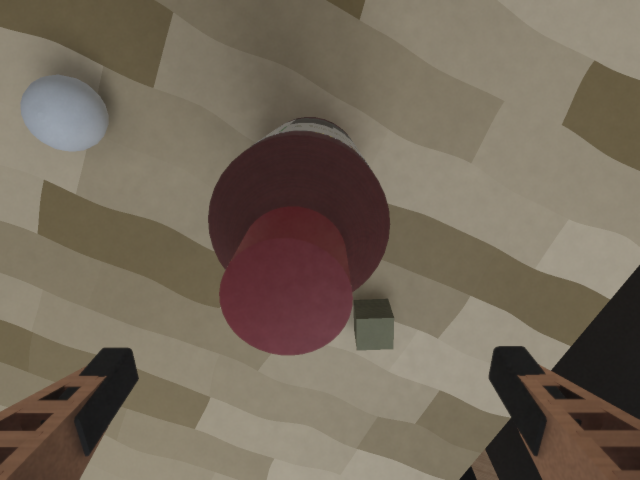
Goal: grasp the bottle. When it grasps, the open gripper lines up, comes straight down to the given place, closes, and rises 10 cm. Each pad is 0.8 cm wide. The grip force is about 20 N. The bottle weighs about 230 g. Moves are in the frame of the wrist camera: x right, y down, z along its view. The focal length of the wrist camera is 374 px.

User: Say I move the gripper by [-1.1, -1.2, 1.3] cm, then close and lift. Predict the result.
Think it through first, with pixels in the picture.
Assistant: Open fingertips: [118, 307] and [429, 305]
Their height above the table: 12.8 cm
Way in: clear.
The fingers overlap it by 2.4 cm from their tips.
They only catch its edge, so the first finger pushes it aside.
Answer: A finger catches its edge, and pushes it aside.
